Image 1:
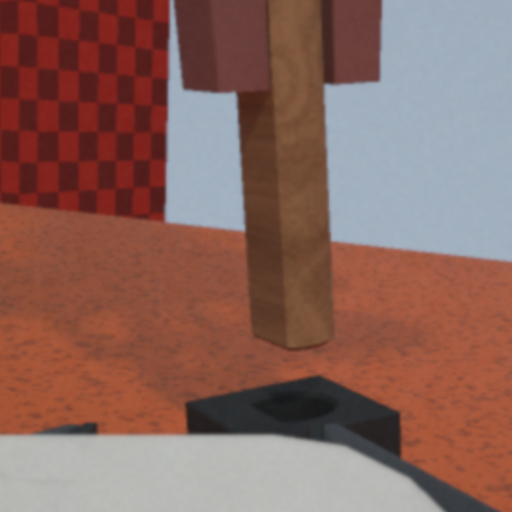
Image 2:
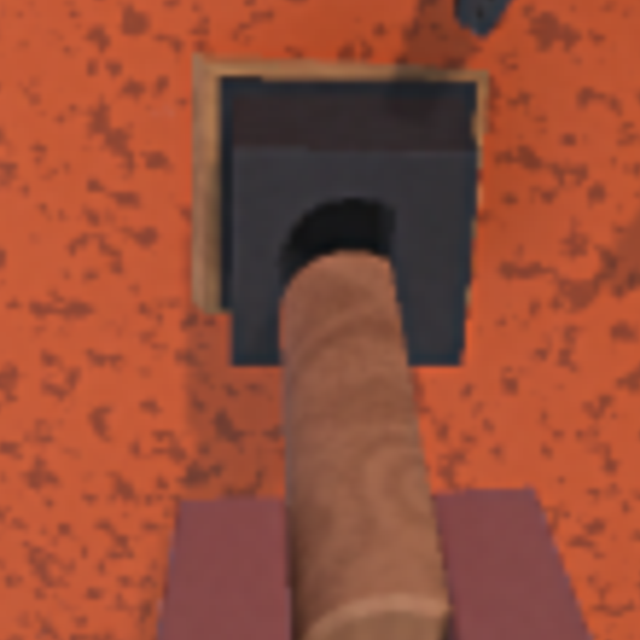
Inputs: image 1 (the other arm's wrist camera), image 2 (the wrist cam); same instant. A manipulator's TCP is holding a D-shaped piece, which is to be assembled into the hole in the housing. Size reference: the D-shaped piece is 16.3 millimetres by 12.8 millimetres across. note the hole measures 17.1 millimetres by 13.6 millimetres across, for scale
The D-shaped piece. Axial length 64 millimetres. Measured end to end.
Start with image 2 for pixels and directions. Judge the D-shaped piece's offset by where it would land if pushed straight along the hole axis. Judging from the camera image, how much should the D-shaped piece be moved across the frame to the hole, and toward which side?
1.1 mm toward the right
